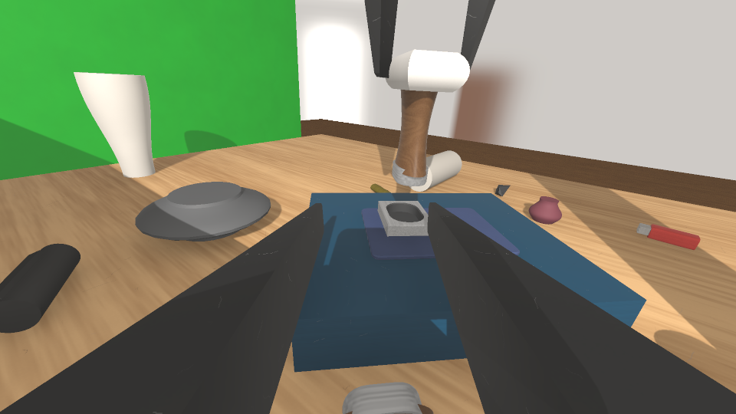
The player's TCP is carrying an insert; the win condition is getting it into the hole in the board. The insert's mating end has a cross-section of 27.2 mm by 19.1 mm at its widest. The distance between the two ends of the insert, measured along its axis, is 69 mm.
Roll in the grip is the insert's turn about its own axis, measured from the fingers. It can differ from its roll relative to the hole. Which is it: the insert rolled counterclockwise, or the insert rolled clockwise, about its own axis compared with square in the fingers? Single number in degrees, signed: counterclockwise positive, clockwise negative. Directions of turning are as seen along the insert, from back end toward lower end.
31
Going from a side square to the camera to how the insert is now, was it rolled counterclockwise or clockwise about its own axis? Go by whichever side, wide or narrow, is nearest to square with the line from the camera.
Counterclockwise
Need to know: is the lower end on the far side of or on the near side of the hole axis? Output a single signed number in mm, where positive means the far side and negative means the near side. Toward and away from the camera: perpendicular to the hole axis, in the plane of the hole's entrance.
-1
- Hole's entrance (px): [404, 211]
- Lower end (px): [408, 179]
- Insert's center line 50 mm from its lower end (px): [418, 94]
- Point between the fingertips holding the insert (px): [420, 79]
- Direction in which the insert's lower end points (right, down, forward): [-0.05, 0.91, 0.40]
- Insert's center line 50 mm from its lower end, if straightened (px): [418, 94]
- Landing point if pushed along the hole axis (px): [404, 212]
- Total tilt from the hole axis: 0°
